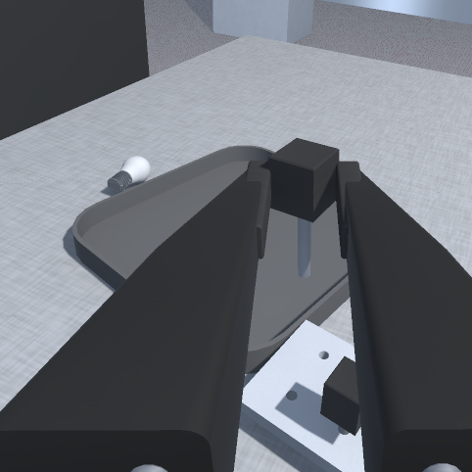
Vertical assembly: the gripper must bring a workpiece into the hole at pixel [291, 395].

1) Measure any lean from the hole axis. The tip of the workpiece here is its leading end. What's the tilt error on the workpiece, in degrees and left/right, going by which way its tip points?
4° right
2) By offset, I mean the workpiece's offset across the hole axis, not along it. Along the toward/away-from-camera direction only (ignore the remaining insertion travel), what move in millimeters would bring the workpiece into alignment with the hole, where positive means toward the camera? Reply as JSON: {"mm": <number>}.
{"mm": -11}
